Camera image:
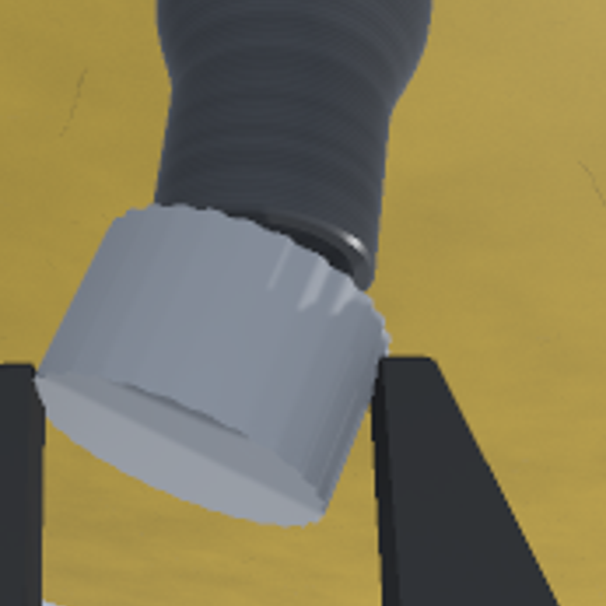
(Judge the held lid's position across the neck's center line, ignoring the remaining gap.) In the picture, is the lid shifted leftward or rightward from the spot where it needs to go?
It's shifted leftward.
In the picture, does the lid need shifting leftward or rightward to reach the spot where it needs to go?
It needs shifting rightward.
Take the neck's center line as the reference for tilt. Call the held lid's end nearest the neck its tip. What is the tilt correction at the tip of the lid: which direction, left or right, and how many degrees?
Left, 15.2°
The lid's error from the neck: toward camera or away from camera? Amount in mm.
Toward camera, 1.3 mm.
